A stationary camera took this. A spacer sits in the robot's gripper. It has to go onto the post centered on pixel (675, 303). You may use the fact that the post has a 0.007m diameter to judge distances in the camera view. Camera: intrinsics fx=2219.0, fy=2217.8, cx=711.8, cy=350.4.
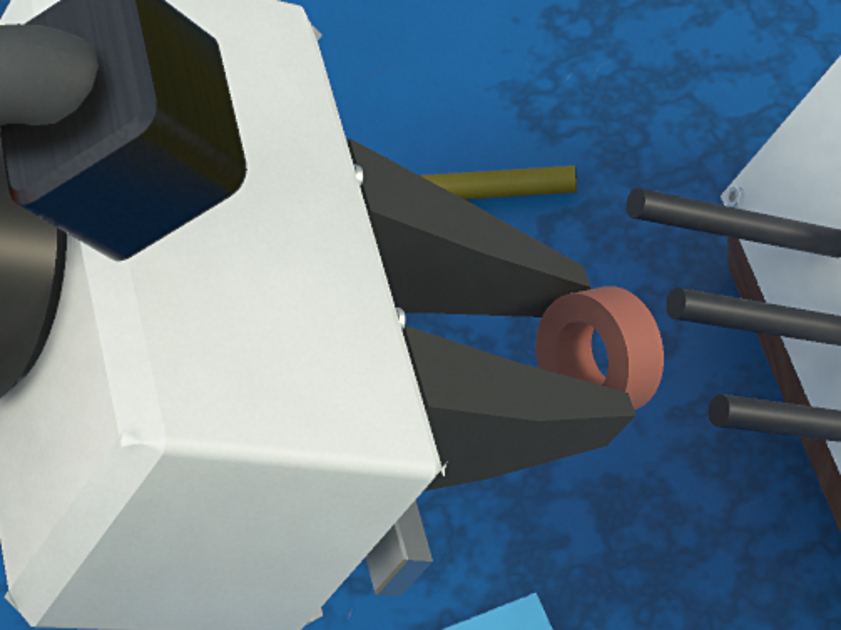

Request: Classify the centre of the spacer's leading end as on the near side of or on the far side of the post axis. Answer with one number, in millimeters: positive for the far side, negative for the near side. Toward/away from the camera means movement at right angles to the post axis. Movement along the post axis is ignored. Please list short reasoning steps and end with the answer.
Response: Leading end at (617, 348), post at (675, 303)
Gap along the axis ≈ 22.0 mm
Pushed straight on, it lands at (698, 360)
Its miss has a component of 31.5 px to the near side
Scale that way ≈ 2.85 px/mm
Offset = 31.5 / 2.85 = 11.1 mm
Answer: -11.1

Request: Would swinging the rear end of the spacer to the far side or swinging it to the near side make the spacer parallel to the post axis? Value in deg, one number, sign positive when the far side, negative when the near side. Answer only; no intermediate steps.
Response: 11
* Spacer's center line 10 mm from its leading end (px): (584, 356)
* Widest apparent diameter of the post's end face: 32 px
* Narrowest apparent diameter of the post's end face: 20 px
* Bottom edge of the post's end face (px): (673, 319)
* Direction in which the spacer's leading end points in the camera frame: [0.65, -0.16, 0.74]
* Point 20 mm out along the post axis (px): (602, 291)
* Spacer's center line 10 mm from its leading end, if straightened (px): (578, 343)
